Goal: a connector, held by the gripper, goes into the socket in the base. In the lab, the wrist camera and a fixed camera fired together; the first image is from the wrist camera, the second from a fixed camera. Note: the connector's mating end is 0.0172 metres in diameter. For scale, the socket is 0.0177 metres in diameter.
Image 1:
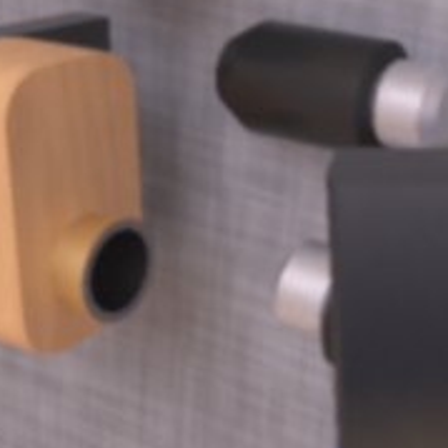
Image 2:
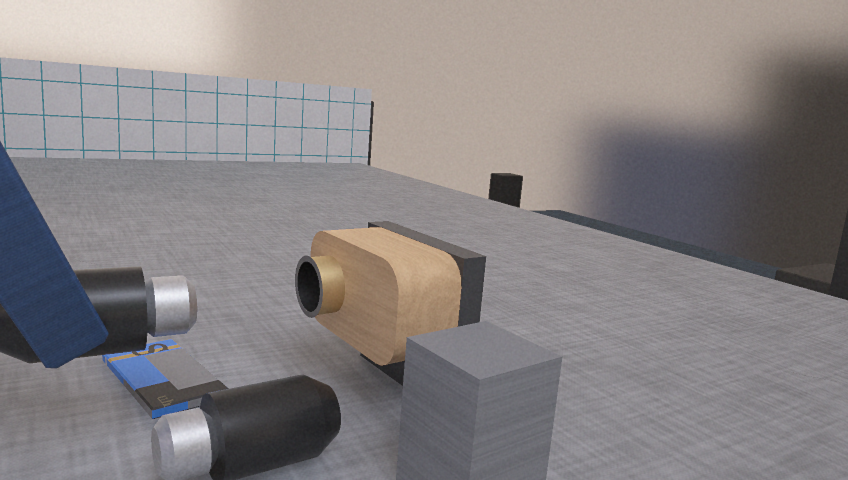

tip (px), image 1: [290, 279]
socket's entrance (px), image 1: [120, 270]
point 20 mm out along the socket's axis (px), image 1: [201, 292]
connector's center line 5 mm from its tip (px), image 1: [313, 287]
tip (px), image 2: [193, 303]
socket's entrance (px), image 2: [308, 286]
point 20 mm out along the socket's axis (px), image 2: [252, 293]
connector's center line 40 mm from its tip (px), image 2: [35, 317]
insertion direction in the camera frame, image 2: [0.81, -0.06, 0.58]
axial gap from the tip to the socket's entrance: 42 mm
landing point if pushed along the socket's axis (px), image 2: [319, 287]
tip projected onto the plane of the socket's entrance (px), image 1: [110, 234]
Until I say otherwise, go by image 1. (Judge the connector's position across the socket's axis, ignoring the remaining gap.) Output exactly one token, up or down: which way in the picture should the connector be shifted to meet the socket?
down
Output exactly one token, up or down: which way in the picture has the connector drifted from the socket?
up
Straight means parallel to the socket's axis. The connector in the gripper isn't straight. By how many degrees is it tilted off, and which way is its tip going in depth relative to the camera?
2°, tip toward the camera
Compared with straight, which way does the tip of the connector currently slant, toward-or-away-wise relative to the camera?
Toward the camera
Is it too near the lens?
Yes
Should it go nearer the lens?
No
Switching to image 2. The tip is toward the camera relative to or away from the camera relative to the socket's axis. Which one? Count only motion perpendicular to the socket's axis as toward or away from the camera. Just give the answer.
toward
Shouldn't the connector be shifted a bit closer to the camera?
No
